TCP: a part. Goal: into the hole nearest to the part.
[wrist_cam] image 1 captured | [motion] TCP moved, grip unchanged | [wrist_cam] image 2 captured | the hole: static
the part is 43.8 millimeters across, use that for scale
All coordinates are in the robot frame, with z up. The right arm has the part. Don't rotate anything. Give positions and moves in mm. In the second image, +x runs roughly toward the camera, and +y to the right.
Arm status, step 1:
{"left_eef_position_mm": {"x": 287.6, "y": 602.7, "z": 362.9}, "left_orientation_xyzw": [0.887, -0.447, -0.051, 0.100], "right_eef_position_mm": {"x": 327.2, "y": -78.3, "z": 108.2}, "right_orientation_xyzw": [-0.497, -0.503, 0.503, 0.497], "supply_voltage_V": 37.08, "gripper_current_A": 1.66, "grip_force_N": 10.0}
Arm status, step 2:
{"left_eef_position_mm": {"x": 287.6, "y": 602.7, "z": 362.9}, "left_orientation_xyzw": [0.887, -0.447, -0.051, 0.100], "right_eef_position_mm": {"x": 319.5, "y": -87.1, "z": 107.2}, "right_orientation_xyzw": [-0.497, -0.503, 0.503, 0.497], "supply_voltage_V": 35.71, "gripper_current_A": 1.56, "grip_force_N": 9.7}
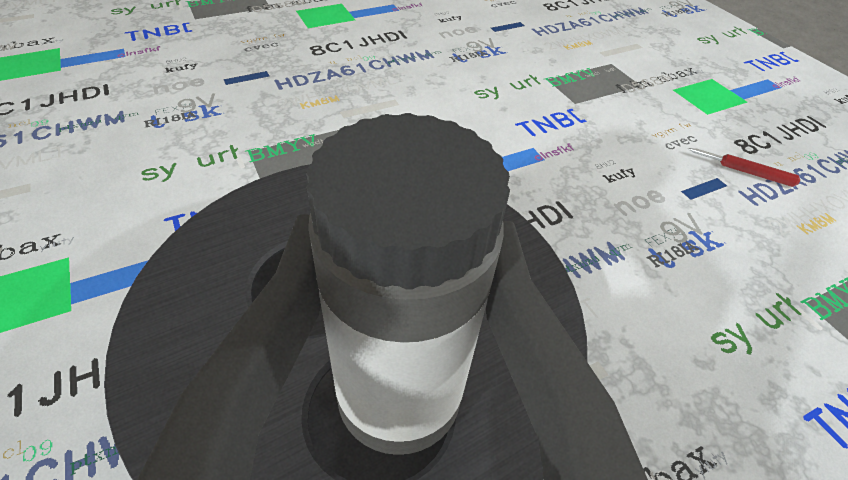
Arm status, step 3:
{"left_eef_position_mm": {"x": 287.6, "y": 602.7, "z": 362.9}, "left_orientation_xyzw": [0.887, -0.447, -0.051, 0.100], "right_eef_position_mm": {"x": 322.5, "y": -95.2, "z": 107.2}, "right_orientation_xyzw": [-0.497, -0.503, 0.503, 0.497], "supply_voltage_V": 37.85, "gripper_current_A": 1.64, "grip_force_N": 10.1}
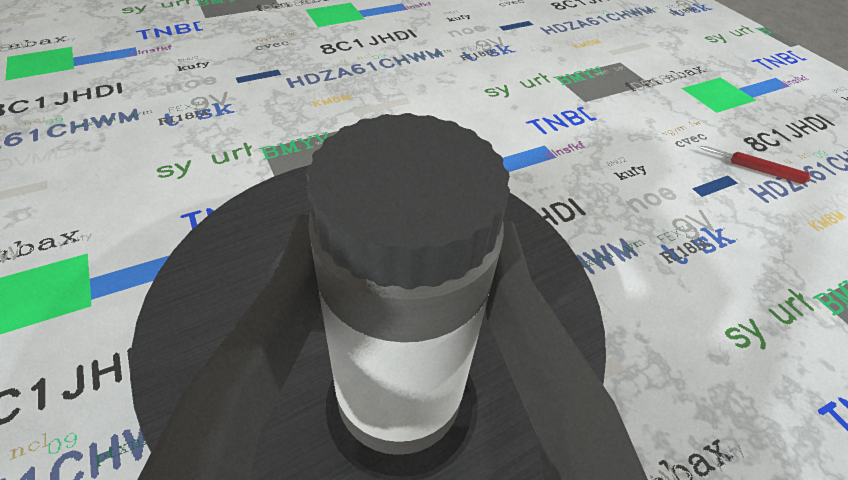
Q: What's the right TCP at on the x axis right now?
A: 322.5

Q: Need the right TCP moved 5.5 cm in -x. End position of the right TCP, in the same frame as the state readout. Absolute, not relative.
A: {"x": 267.5, "y": -95.2, "z": 107.2}
